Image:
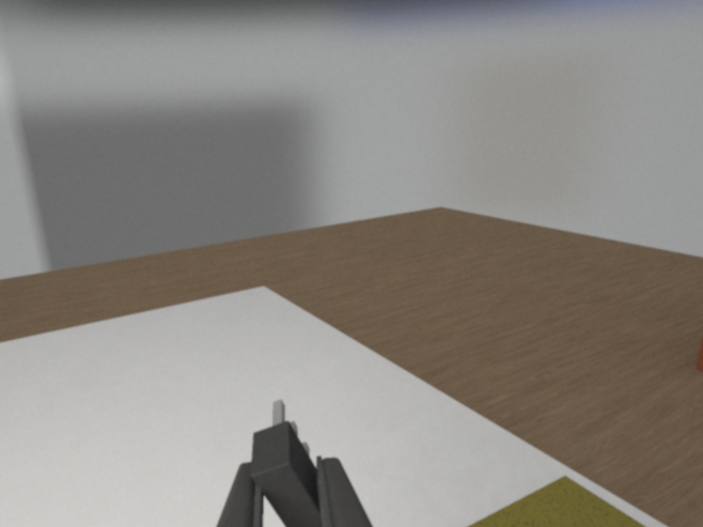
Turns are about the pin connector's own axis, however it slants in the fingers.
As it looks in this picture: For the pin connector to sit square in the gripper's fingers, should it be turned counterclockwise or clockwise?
Clockwise
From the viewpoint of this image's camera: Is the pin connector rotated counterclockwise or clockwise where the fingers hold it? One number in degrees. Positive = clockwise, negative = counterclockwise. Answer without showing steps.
-22
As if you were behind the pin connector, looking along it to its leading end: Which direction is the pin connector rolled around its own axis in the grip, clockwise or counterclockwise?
Counterclockwise
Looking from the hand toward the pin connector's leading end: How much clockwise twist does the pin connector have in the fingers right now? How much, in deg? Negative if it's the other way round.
-22
